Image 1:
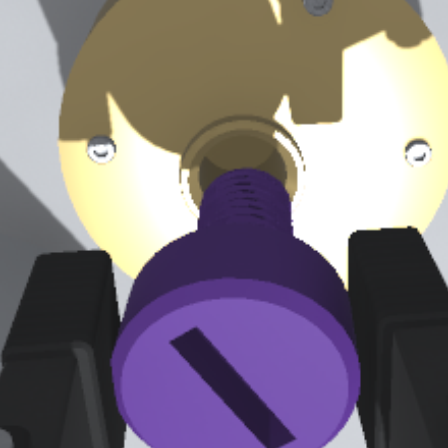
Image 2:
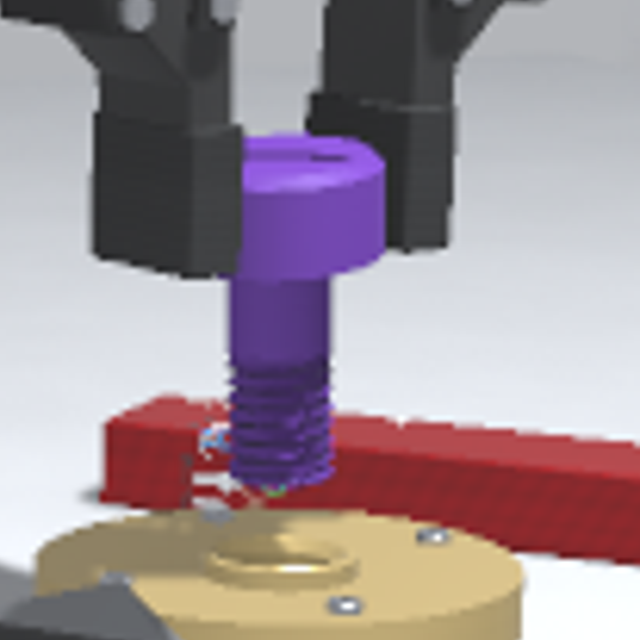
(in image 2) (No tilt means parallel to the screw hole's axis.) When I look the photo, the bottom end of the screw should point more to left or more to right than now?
left
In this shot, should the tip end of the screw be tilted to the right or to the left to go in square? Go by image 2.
It should be tilted to the left.
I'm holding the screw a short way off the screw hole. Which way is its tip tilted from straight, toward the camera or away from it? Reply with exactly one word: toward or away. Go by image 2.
away
